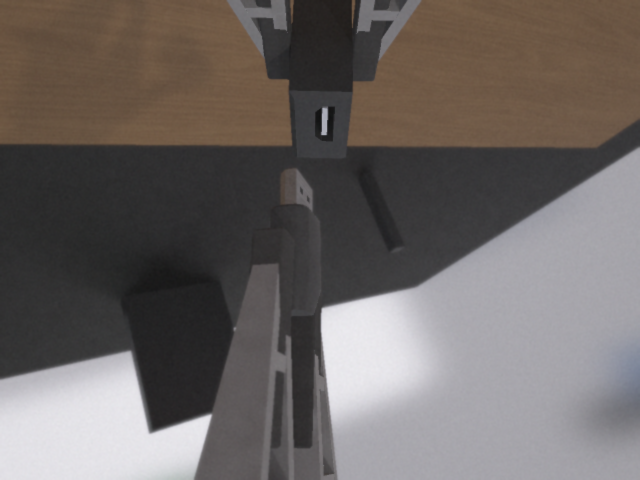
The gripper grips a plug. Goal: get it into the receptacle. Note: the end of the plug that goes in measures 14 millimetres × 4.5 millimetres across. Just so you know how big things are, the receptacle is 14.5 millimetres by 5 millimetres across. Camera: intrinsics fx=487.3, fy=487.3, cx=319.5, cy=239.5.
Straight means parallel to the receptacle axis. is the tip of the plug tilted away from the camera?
no
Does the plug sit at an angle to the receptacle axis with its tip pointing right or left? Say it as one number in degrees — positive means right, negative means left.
-2
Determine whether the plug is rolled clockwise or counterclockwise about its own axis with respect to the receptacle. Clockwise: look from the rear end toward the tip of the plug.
Counterclockwise
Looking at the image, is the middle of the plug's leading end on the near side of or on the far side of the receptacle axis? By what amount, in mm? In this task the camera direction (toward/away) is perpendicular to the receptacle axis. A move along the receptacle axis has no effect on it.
Near side, 2 mm
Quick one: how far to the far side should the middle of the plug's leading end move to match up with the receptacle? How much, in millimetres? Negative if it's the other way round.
2
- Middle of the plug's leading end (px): [296, 179]
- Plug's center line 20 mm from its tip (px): [295, 260]
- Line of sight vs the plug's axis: 67 degrees
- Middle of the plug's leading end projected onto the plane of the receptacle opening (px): [298, 119]
